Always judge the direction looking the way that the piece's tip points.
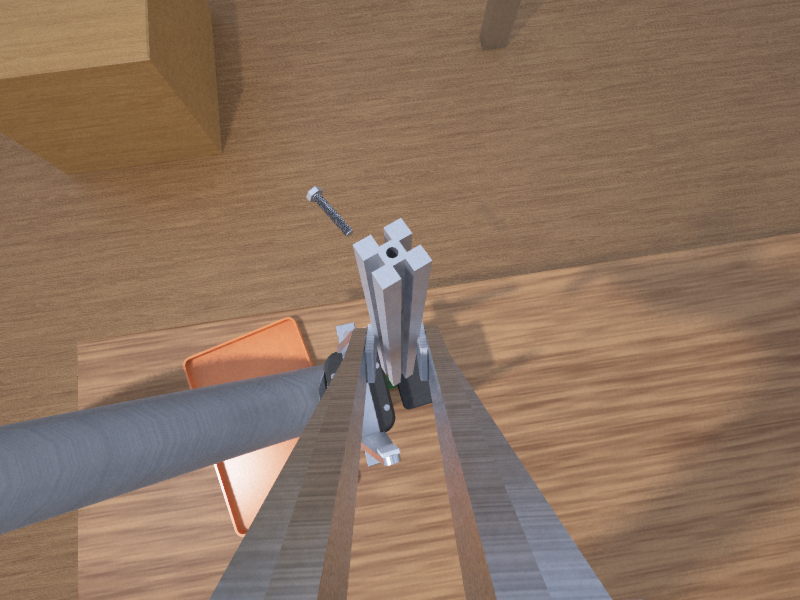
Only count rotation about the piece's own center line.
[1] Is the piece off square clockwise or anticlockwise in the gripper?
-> anticlockwise
